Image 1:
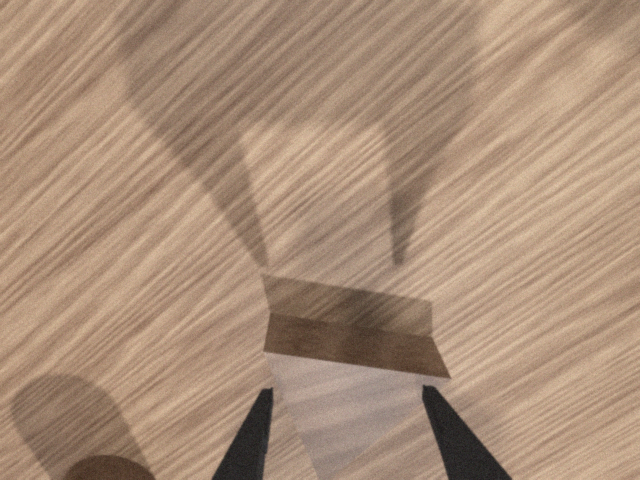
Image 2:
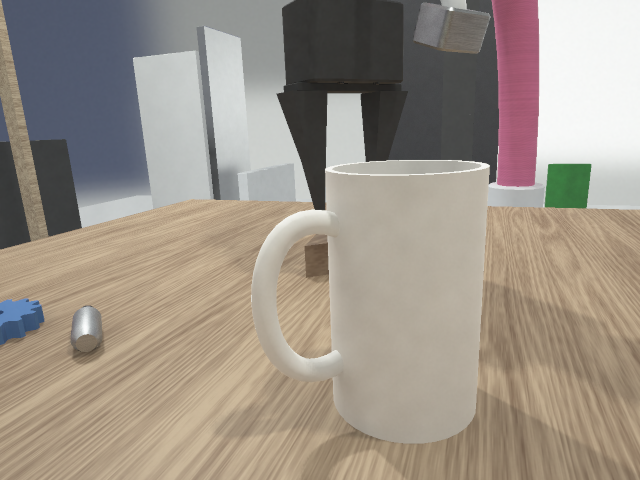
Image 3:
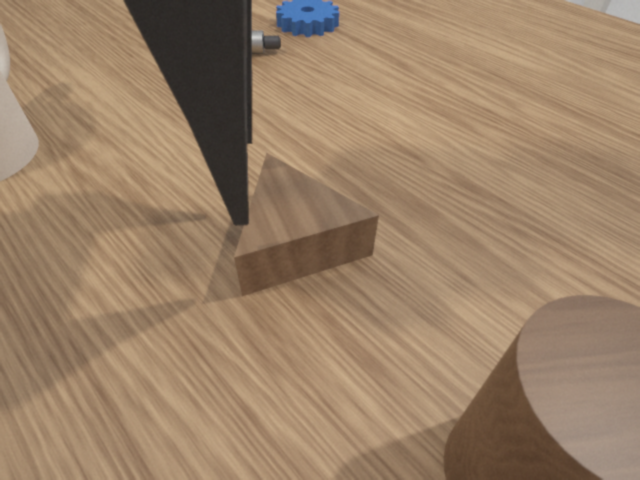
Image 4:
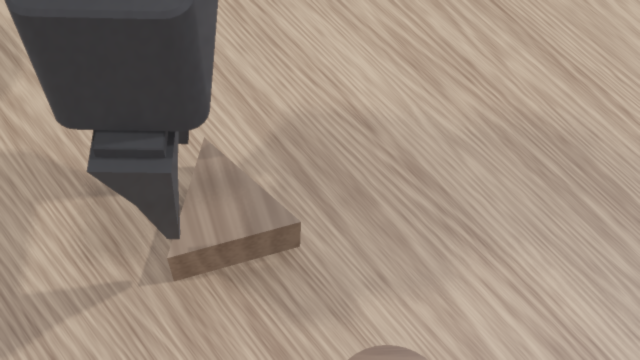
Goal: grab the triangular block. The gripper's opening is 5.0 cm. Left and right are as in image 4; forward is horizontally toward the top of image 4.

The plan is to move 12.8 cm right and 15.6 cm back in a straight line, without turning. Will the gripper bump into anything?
Yes.
